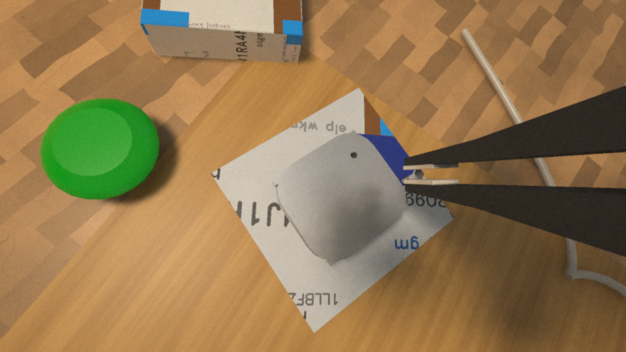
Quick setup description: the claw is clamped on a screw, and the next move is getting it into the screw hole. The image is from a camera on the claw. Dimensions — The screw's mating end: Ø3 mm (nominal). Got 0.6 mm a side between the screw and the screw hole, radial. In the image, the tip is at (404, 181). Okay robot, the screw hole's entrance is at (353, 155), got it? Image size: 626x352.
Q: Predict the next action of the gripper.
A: Move the screw 0.022 m left and 0.018 m up in the image. Then guide it straight in.
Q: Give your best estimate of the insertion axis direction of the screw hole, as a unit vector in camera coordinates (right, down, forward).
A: [-0.16, 0.24, 0.96]
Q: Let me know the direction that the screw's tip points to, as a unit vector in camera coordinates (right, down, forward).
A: [-0.17, 0.23, 0.96]
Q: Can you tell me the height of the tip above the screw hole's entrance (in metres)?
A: 0.016 m
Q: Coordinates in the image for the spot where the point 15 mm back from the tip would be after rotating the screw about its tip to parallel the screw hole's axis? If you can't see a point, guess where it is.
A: (418, 174)
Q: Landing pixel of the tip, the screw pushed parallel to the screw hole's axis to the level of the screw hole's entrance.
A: (391, 187)
